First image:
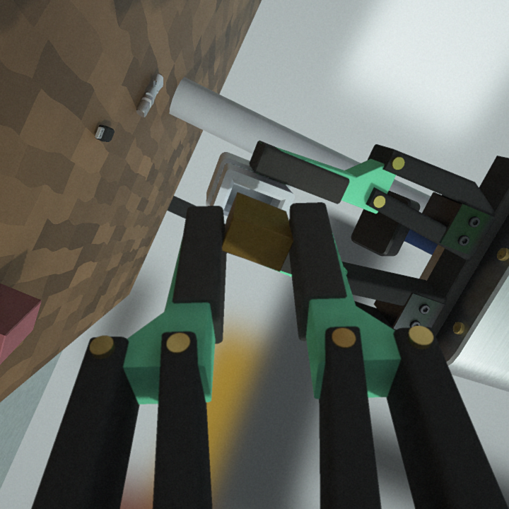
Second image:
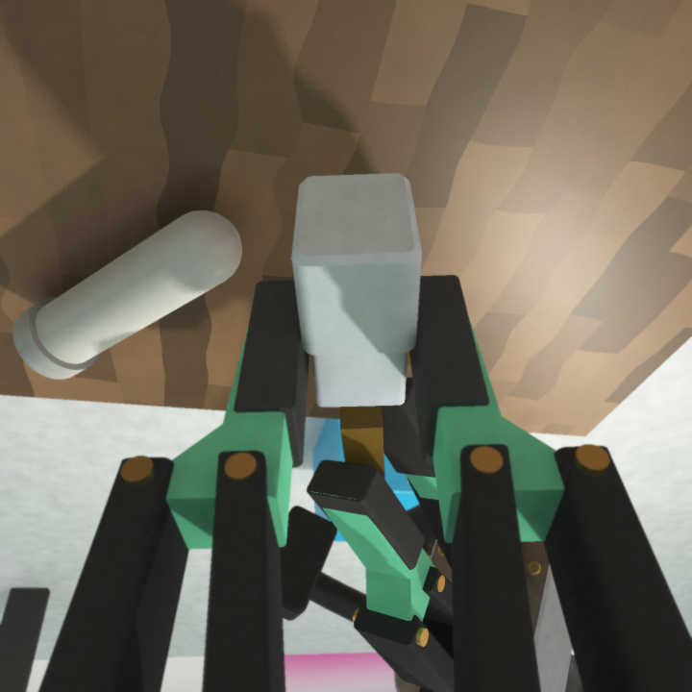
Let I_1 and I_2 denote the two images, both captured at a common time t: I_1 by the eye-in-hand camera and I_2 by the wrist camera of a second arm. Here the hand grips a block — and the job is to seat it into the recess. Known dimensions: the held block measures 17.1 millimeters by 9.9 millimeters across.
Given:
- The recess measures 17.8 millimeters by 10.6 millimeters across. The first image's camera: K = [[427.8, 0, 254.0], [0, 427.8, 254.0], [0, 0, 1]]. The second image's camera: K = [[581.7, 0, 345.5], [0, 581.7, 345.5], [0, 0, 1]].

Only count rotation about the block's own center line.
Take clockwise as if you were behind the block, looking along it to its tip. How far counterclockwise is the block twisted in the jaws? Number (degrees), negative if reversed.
-24
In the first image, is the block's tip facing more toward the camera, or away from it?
Away
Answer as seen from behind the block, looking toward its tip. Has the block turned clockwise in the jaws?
Yes
